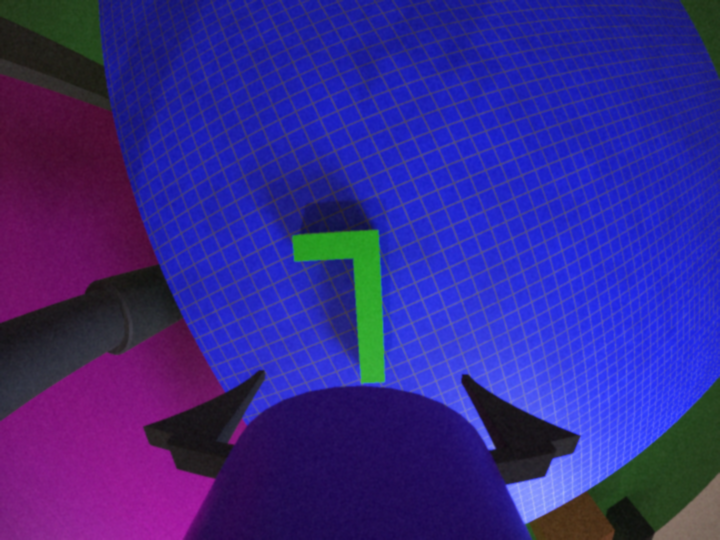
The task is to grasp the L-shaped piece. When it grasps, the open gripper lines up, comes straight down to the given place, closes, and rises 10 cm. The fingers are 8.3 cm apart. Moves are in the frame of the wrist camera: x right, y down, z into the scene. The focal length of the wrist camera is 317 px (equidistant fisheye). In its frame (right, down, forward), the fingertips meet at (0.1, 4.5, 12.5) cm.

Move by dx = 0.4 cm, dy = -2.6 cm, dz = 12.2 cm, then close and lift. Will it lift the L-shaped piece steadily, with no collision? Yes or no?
No

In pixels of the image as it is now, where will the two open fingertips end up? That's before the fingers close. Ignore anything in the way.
(314, 292) and (419, 294)

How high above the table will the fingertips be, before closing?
3.7 cm
